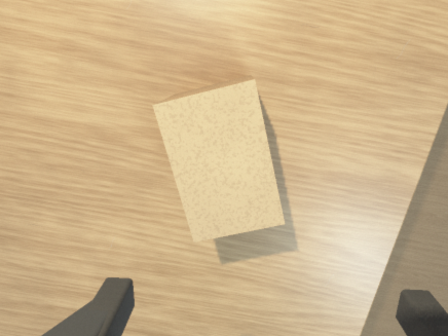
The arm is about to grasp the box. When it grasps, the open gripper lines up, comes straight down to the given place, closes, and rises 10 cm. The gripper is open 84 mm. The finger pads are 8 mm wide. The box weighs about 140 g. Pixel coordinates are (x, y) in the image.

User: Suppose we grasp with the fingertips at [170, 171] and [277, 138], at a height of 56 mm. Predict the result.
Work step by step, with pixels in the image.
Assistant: Way in: clear.
The fingers overlap it by 28 mm from their tips.
Width at the pads: 66 mm
Once gripped, the pads press on it about 5° from head-on.
Weight: about 140 g
Center of mass: [224, 152], 2 mm horizontally from the middle of where it's gripped
The pads can hold that.
Answer: It's held firmly, and lifts cleanly.
